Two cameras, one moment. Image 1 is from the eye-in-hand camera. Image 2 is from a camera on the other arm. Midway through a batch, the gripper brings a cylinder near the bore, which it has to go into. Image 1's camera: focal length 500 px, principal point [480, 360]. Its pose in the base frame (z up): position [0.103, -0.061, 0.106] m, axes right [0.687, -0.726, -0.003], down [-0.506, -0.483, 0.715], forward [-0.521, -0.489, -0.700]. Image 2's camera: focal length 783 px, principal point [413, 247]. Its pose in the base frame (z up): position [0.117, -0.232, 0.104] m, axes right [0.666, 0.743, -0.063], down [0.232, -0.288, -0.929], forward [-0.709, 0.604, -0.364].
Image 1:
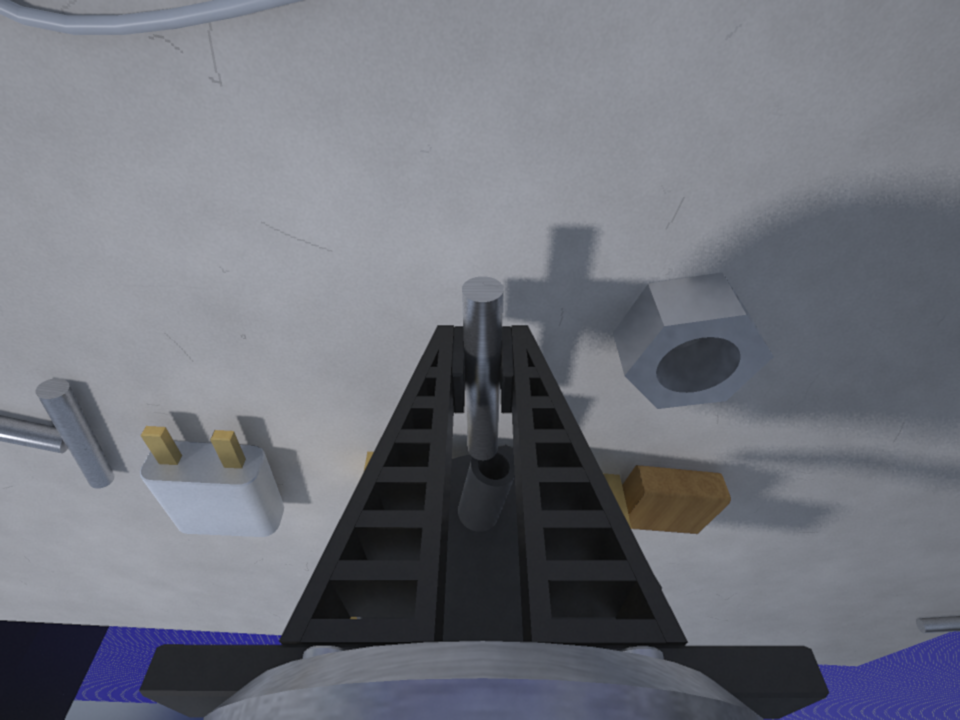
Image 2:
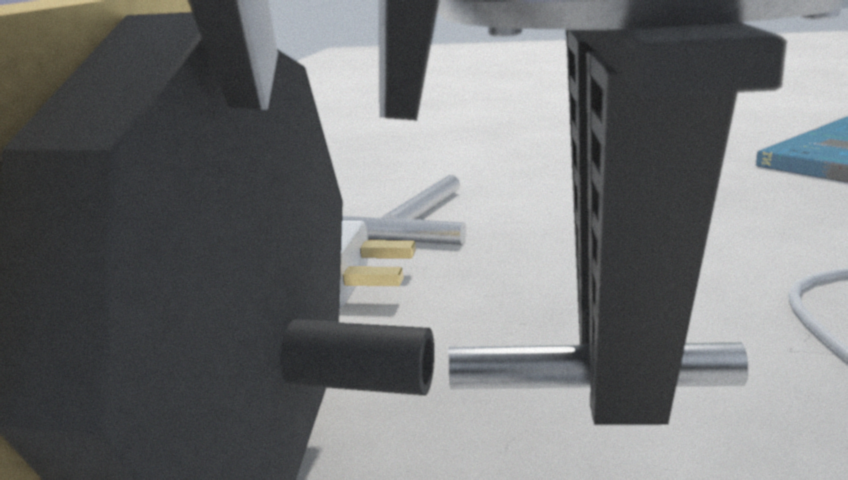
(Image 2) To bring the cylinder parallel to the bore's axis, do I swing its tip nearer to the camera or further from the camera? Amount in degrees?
further, 8°

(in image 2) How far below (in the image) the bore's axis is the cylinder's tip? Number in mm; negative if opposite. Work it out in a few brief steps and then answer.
Tip at [449, 368], bore at [427, 361]
Gap along the axis ≈ 3.4 mm
Pushed straight in, it lands at [432, 366]
Its miss has a component of 5.0 px toward the bottom of the picture
Scale that way ≈ 5.24 px/mm
Offset = 5.0 / 5.24 = 1.0 mm
So: 1.0

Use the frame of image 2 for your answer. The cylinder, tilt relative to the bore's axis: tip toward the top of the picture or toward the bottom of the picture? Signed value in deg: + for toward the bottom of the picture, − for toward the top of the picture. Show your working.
Tip at [449, 368]
50 mm back along its center line: [714, 364]
If it were straight, that would be at [723, 387]
The difference has a component of 22.9 px toward the top of the picture
At about 5.5 px/mm, that's 22.9 / 5.5 = 4.2 mm
Its rear end leans asin(4.2 / 50) = 5° that way, so its tip points toward the bottom of the picture
So: 5

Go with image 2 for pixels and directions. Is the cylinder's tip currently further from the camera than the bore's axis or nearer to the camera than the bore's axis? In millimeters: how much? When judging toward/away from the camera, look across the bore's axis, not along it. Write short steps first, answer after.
Image 2: tip at [449, 368], bore at [427, 361]
Image 1: tip at [482, 447], bore at [493, 465]
Let g be the gap along the axis, d the offset away from image 2's camera, and s the offset downward in image 2
s ≈ 1.0 mm
In image 2 it looks 4.4 mm out along the axis: 0.97 g + 0.22 d = 4.4
In image 1 it looks -4.5 mm across the axis (right is positive): -0.97 d + 0.24 s = -4.5
Solving: g = 3.4 mm, d = 4.9 mm
So: further, 4.9 mm
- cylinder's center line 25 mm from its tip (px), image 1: [482, 387]
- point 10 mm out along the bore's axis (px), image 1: [500, 445]
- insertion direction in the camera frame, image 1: [-0.16, 0.69, 0.71]
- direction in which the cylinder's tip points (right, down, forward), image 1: [0.00, 0.70, 0.71]
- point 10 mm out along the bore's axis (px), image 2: [479, 365]
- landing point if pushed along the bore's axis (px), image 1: [480, 454]
